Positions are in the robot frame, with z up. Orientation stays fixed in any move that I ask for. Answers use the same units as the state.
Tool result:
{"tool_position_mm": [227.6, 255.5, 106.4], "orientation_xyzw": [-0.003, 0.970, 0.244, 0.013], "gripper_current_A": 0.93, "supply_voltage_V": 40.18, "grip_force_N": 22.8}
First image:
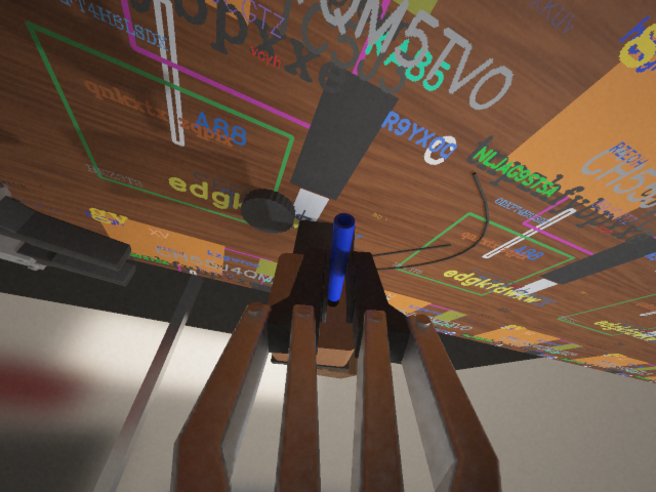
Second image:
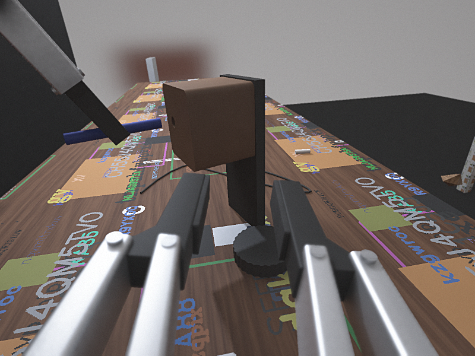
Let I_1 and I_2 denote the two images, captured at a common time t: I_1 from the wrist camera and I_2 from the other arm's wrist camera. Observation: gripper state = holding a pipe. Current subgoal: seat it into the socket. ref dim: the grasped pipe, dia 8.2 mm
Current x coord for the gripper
227.6 mm
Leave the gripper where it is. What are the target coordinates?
[227.6, 255.5, 106.4]
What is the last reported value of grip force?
22.8 N
